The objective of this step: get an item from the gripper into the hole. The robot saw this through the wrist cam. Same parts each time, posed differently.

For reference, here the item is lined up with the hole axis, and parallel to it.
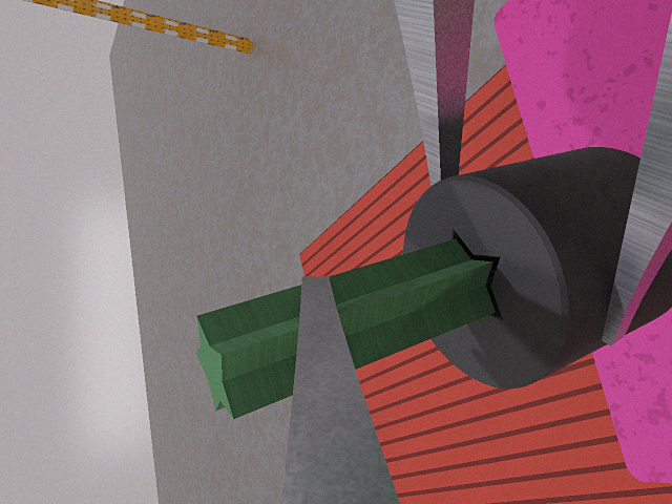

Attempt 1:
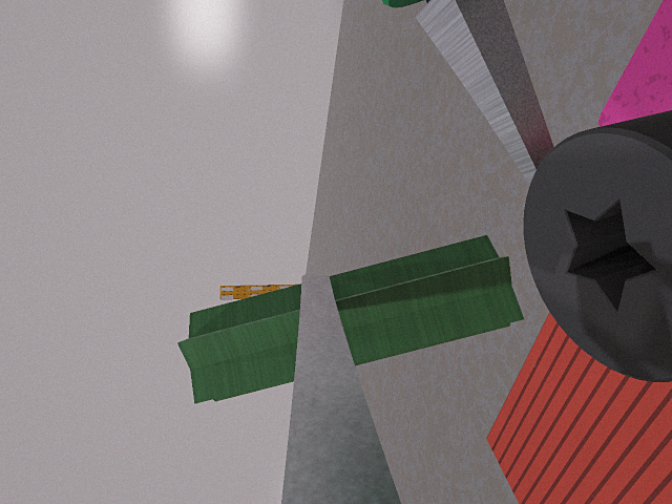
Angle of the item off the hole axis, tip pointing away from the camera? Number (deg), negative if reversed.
-18
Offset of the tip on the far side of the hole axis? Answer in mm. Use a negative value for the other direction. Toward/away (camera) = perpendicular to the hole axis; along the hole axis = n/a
6.0
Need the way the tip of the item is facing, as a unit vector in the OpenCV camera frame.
[0.97, -0.26, -0.03]

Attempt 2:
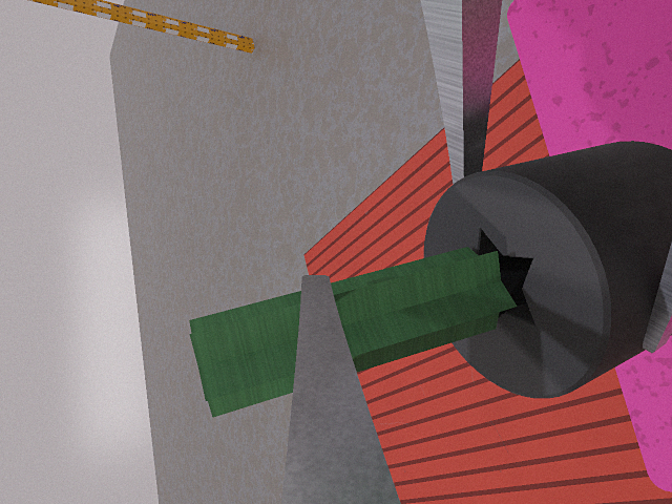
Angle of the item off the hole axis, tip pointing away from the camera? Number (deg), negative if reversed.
-14
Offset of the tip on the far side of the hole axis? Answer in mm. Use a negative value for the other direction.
-0.2
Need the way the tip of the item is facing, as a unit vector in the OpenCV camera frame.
[0.94, -0.23, 0.25]

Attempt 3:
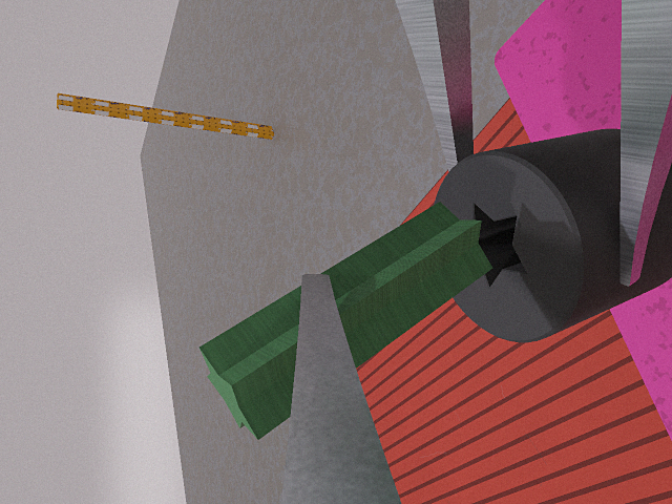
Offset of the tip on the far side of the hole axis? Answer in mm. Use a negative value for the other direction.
-14.3
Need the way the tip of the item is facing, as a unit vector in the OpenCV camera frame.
[0.77, -0.46, 0.44]

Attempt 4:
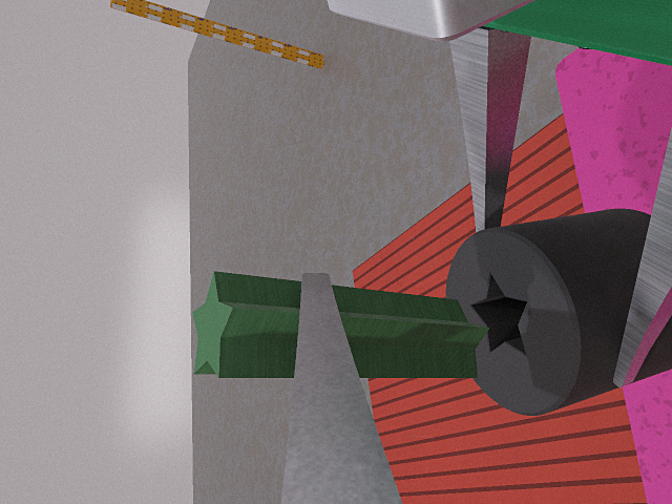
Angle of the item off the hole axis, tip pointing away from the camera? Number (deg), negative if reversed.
14
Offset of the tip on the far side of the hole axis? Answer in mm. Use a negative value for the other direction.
-13.3
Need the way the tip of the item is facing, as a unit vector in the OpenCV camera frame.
[0.82, 0.13, 0.55]

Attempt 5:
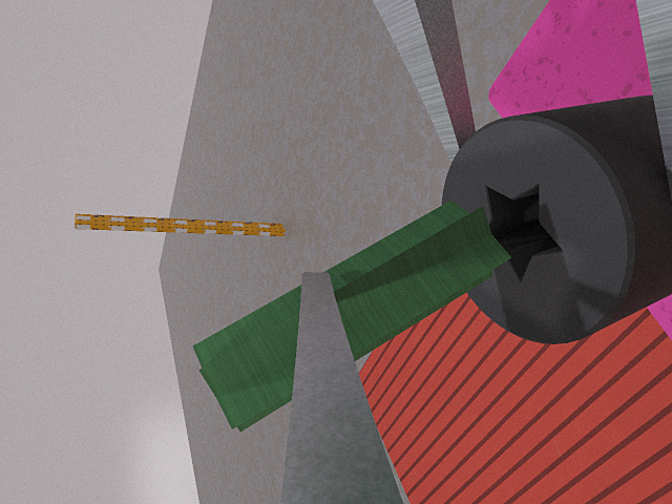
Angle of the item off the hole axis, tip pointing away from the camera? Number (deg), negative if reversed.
-16
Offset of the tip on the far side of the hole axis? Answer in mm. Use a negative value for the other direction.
1.6
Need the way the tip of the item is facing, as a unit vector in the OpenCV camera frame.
[0.85, -0.47, 0.22]

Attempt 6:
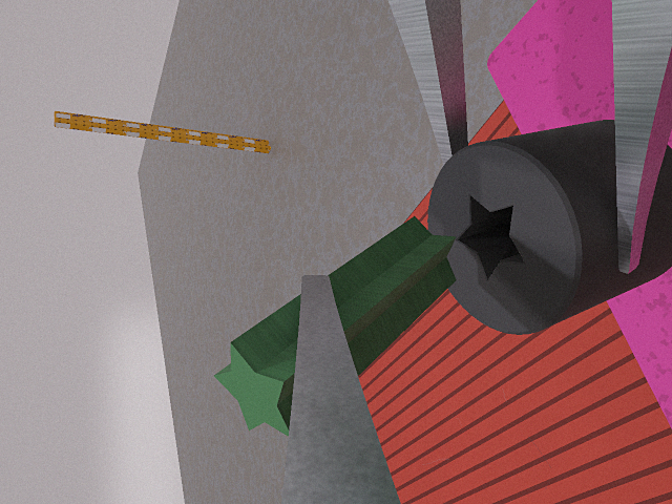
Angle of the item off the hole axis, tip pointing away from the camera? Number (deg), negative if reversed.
17
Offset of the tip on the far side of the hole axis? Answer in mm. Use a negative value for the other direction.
8.0
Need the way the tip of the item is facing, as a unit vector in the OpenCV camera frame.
[0.60, -0.38, 0.71]
